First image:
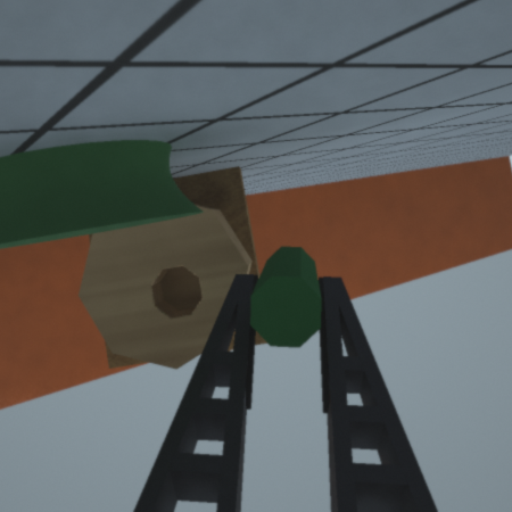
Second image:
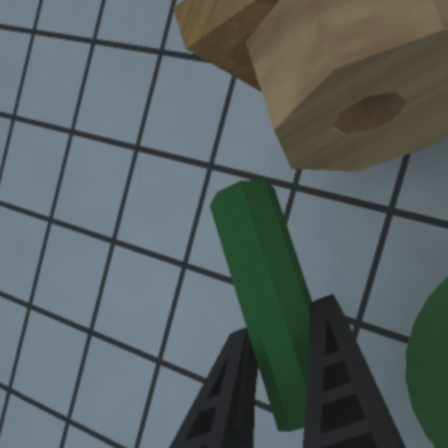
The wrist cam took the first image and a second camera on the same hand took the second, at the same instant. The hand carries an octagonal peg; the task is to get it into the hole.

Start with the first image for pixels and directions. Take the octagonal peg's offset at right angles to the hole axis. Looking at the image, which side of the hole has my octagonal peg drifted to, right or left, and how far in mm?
Right, 36 mm

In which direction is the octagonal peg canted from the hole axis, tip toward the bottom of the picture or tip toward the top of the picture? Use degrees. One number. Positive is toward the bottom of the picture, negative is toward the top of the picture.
-3.0

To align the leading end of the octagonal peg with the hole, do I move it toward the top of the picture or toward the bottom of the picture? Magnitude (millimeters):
down, 7 mm
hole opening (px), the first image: [176, 292]
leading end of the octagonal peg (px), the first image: [290, 270]
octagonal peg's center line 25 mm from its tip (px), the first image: [288, 285]
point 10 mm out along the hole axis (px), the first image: [170, 296]
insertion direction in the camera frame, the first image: [0.08, 0.07, 0.99]
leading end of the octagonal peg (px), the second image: [242, 196]
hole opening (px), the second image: [370, 115]
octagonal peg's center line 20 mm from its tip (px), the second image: [266, 272]
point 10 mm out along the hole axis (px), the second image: [384, 156]
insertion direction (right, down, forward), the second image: [-0.29, -0.93, 0.21]
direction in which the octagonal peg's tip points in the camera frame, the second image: [-0.30, -0.92, 0.26]
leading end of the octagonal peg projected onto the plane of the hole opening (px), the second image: [240, 190]
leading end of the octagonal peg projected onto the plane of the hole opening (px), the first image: [290, 270]
